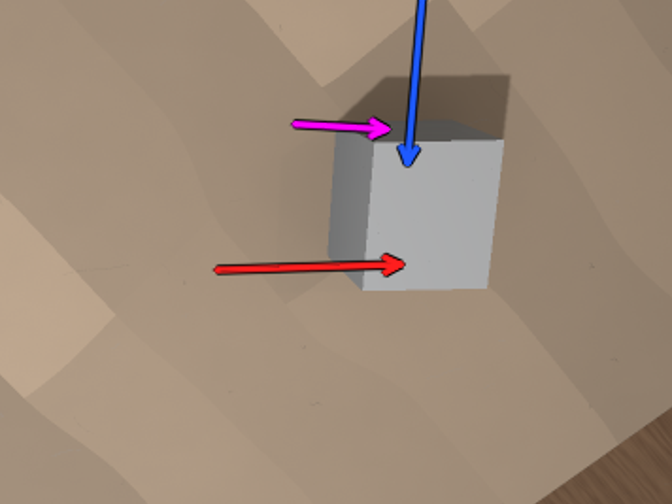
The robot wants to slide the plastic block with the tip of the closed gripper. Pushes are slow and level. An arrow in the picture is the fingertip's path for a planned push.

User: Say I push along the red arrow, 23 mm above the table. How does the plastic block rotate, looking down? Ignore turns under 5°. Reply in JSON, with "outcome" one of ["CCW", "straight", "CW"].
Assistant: {"outcome": "CCW"}
